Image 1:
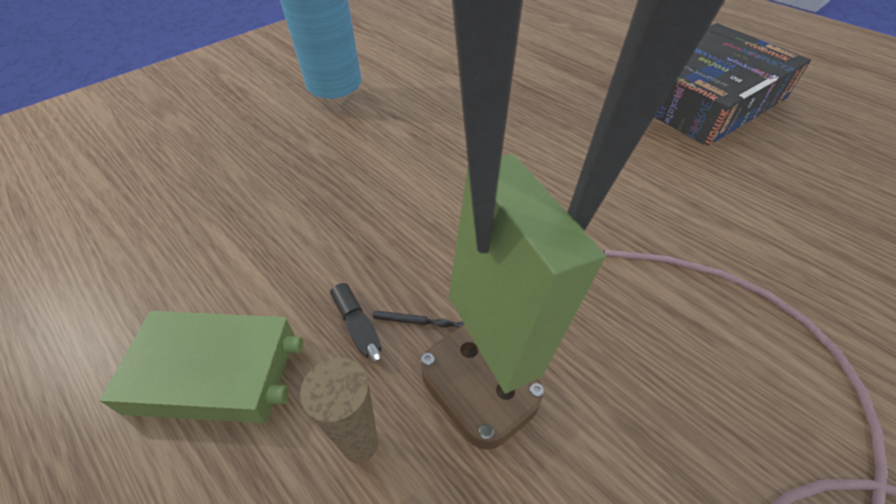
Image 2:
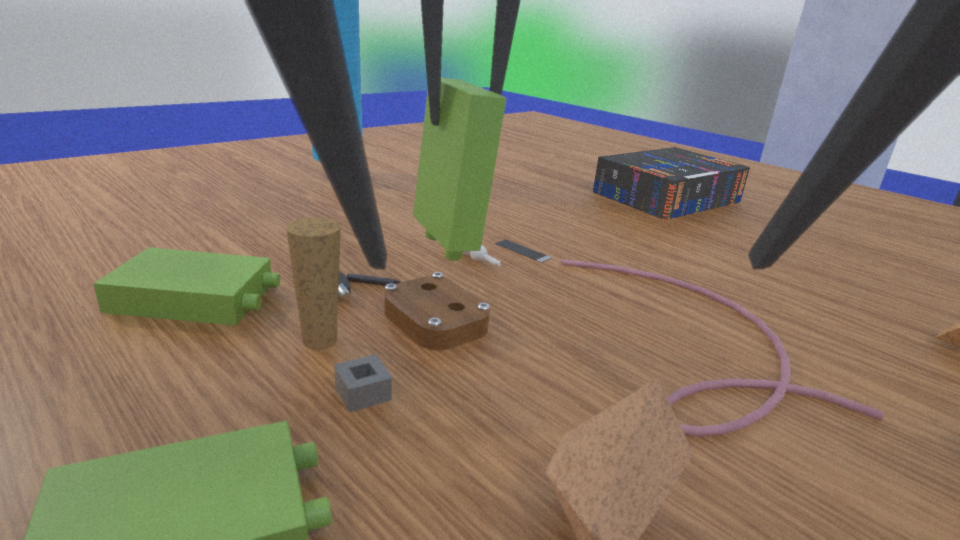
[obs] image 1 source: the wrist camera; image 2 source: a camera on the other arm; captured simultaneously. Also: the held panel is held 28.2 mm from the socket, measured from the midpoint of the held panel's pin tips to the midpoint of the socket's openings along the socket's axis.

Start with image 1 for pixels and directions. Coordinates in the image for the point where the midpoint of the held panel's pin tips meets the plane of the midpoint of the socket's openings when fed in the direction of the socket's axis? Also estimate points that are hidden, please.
(485, 376)
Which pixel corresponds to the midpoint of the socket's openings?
(486, 369)
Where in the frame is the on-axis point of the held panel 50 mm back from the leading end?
(513, 264)
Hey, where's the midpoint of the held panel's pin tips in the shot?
(489, 345)
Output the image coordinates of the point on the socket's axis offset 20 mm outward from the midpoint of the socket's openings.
(489, 347)
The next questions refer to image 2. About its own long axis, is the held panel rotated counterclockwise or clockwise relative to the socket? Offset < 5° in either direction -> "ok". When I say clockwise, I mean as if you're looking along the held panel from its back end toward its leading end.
Clockwise
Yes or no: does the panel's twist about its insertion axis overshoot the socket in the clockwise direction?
Yes
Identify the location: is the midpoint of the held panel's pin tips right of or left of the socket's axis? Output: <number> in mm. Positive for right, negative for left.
-0.9
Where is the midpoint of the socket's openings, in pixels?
(442, 296)
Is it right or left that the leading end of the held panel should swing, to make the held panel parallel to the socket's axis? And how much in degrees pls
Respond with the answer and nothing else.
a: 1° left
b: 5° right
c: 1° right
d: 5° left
b
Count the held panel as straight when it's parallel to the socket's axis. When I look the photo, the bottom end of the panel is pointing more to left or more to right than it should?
left
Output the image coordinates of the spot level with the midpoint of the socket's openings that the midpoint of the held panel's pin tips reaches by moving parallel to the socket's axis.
(440, 299)
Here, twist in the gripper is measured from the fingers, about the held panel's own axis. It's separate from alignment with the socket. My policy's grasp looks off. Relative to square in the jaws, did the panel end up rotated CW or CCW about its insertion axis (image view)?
CCW
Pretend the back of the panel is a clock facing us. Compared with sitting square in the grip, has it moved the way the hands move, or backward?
It has moved backward, 26°.
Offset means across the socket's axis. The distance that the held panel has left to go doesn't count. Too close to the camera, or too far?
Too close.
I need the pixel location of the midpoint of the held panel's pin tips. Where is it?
(442, 247)
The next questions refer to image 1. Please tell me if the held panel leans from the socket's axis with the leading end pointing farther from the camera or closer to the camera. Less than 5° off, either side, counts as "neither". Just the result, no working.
neither
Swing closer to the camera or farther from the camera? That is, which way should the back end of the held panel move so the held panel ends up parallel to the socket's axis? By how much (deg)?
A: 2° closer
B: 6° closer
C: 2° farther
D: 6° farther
A
